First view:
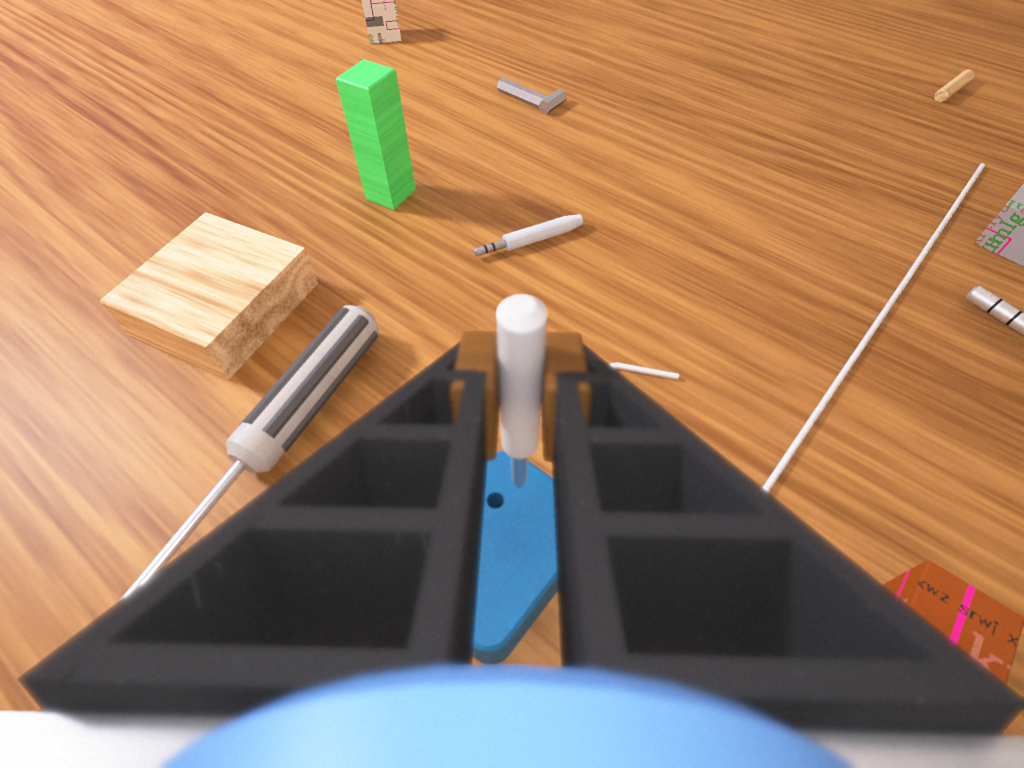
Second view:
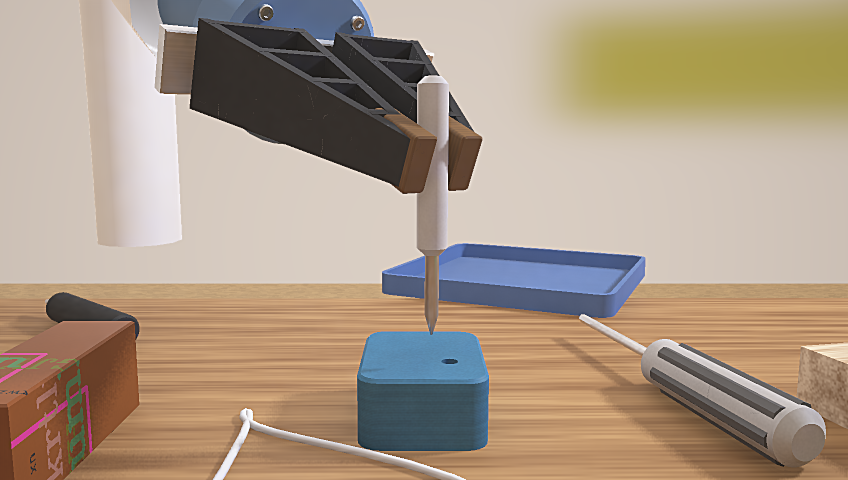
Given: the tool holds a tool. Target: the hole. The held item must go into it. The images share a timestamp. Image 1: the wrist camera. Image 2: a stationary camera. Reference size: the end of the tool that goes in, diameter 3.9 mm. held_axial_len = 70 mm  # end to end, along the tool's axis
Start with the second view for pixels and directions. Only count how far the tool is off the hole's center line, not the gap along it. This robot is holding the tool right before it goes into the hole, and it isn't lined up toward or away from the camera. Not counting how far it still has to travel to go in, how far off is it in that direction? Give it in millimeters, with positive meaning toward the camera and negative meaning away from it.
+4.0 mm
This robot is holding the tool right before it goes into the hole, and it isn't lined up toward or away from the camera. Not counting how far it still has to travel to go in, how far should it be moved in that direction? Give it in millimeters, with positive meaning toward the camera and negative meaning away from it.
-4.0 mm
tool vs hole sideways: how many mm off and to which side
5.2 mm, left
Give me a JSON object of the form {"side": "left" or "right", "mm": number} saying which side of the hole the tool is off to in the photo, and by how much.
{"side": "left", "mm": 5.2}
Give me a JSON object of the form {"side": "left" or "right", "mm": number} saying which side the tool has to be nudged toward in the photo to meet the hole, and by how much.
{"side": "right", "mm": 5.2}
